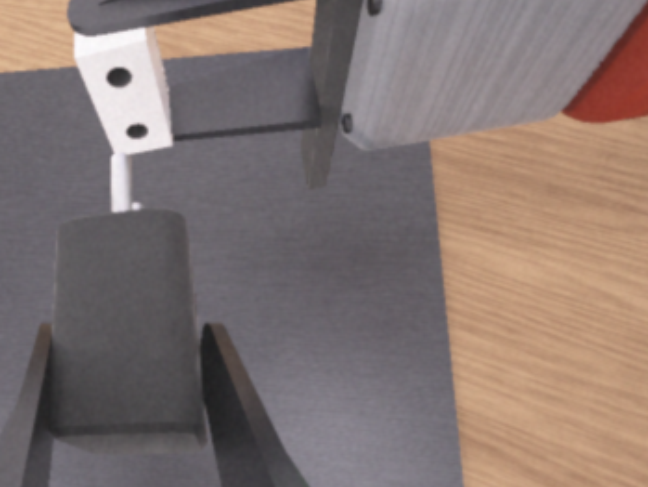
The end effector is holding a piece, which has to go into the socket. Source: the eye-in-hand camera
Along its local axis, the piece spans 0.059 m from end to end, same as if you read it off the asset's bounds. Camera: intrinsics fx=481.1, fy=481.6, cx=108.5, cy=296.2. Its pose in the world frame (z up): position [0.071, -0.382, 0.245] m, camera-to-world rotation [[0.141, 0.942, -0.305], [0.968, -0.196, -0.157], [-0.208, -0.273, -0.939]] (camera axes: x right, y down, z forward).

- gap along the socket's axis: 25.7 mm
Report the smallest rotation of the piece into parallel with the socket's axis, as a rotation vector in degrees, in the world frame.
[0, 0, 0]
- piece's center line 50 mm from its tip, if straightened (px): (134, 399)
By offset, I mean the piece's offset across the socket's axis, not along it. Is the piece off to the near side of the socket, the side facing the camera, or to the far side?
near
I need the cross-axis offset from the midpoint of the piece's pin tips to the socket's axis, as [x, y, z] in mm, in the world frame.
[0.3, 0.1, -2.1]
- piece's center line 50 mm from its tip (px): (134, 399)
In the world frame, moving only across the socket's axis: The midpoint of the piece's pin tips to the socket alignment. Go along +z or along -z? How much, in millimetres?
-z, 2.1 mm
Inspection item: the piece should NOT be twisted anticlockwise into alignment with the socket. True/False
False
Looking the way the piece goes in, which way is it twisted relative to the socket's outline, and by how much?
Clockwise, 4°
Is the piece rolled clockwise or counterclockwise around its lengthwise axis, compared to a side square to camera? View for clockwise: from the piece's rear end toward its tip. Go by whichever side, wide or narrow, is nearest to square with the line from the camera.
counterclockwise
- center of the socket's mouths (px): (128, 106)
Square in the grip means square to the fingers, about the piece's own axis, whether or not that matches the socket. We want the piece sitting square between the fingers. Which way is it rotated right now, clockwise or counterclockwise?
Right now it's rotated counterclockwise, by 12°.
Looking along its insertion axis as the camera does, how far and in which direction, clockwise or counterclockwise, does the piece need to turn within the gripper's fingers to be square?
It needs to turn 12° clockwise in the fingers.
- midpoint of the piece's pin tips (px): (129, 183)
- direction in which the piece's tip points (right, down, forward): [-0.01, -0.92, 0.40]
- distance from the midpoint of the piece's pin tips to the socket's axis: 2.1 mm
